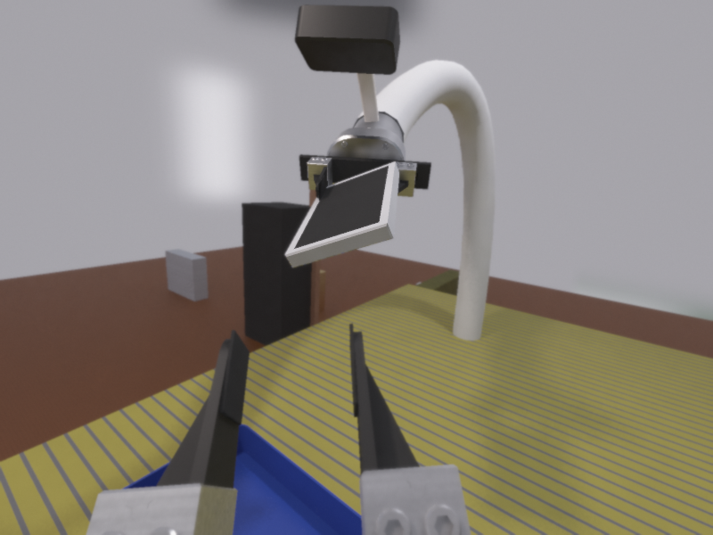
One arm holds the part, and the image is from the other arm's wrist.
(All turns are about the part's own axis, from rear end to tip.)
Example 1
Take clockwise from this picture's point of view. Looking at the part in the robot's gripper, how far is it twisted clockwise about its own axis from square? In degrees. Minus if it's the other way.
-24
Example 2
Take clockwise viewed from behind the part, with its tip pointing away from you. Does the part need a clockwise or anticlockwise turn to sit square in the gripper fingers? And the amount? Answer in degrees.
24° anticlockwise
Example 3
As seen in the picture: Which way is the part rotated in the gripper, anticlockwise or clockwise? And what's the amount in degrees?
24° anticlockwise
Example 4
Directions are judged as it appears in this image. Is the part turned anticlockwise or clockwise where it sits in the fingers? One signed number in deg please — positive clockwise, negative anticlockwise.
-24
